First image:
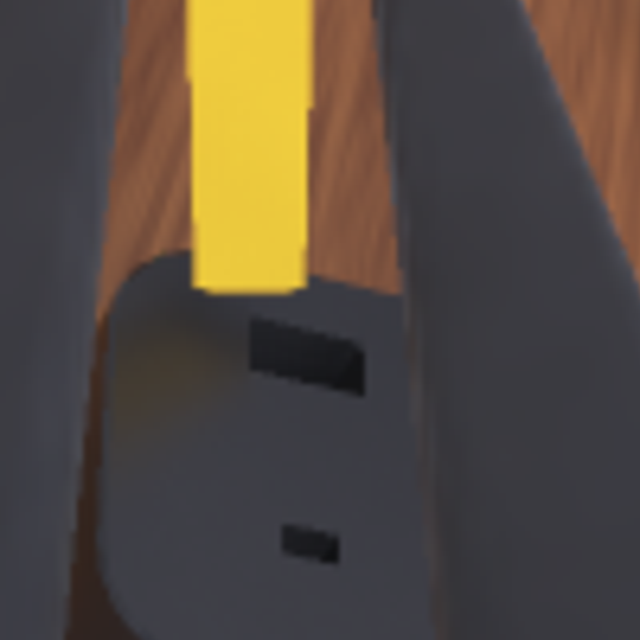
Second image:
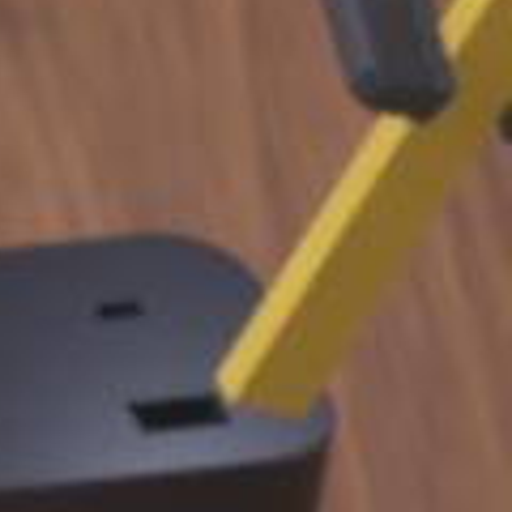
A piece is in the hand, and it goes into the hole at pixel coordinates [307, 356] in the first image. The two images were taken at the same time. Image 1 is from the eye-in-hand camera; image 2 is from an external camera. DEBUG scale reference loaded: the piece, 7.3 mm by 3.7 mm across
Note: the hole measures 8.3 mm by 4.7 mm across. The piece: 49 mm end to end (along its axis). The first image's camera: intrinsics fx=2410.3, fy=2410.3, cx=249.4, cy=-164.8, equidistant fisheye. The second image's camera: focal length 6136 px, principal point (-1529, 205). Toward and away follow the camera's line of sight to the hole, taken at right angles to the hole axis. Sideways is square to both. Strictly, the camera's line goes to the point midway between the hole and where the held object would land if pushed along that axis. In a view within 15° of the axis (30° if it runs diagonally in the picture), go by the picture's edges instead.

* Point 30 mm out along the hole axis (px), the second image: (222, 134)
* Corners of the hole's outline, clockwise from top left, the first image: (250, 315), (362, 343), (364, 397), (250, 370)
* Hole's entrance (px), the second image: (179, 413)
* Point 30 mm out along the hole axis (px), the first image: (497, 66)
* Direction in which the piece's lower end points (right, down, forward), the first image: [0.00, 0.79, 0.61]
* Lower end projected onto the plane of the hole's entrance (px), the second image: (253, 429)
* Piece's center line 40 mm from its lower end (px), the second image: (490, 38)

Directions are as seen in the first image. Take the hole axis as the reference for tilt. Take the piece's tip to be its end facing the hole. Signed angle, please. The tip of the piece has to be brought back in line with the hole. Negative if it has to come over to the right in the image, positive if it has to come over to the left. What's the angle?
20°

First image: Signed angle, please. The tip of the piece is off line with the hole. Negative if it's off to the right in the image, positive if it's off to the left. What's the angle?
-20°
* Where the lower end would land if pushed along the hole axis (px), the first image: (232, 300)

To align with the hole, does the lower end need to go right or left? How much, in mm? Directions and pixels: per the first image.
Right, 6.4 mm
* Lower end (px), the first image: (249, 271)
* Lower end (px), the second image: (258, 400)
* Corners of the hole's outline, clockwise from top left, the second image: (124, 402), (215, 392), (234, 424), (142, 434)
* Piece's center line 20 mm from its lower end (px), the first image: (249, 53)

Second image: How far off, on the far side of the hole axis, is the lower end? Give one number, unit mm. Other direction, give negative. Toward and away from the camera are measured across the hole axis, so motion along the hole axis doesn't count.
-0.7
